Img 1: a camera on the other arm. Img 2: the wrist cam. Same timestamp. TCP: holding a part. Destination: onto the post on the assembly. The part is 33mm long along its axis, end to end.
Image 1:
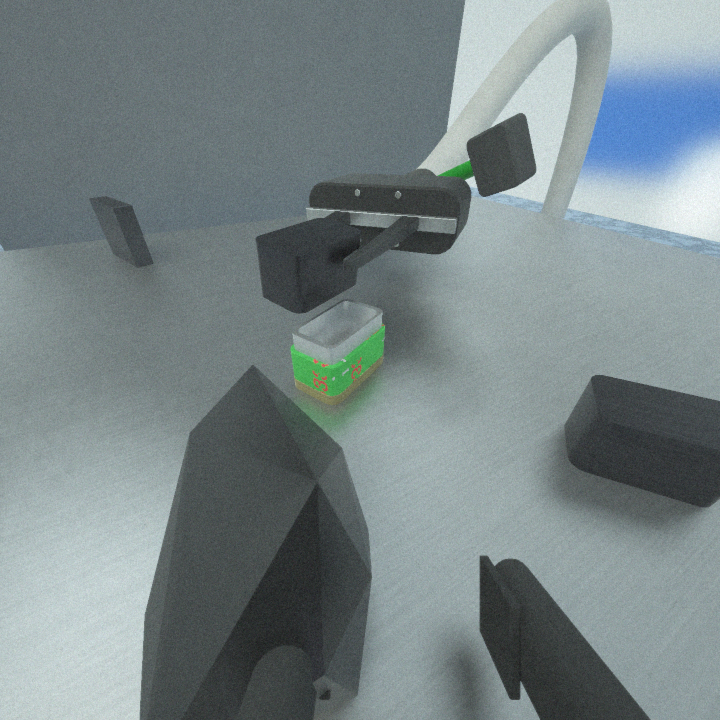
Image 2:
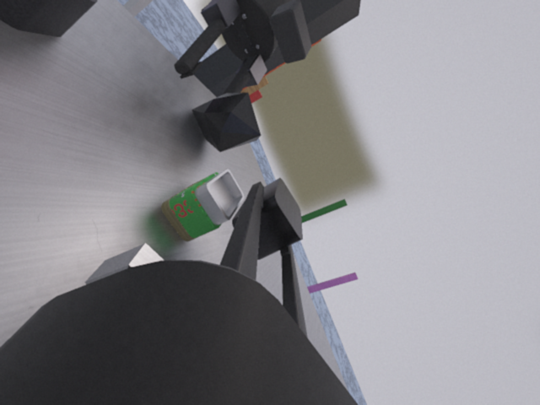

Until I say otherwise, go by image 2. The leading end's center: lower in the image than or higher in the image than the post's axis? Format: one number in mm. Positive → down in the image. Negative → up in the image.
31.5

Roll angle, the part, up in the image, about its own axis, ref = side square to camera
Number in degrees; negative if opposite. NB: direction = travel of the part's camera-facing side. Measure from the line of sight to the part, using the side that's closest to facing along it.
-18

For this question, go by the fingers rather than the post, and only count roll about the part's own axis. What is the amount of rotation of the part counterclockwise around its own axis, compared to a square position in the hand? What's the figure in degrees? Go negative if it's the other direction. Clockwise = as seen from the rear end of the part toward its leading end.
-12

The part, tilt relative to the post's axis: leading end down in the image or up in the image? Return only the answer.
down

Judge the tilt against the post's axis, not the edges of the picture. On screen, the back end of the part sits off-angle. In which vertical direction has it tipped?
Up
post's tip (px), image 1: [339, 320]
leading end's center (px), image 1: [312, 288]
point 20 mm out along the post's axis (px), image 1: [338, 288]
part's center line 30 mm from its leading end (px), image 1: [311, 240]
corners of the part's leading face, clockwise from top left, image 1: [257, 294], [321, 265], [360, 282], [300, 316]
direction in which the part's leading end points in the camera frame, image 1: [-0.08, 0.76, 0.65]
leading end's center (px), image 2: [253, 224]
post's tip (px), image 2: [228, 191]
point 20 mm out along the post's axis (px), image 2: [250, 181]
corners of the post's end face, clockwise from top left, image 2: [205, 185], [228, 168], [245, 196], [228, 222]
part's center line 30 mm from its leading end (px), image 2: [286, 206]
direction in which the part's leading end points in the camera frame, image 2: [-0.84, 0.47, 0.28]
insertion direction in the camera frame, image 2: [-0.88, 0.39, 0.26]
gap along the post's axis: 8.4 mm
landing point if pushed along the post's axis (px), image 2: [243, 228]
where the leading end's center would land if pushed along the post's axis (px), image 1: [313, 300]

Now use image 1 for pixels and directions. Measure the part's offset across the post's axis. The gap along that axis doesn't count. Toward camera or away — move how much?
27.5 mm toward the camera.

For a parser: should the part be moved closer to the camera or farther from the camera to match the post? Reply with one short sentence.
It should be moved closer to the camera.
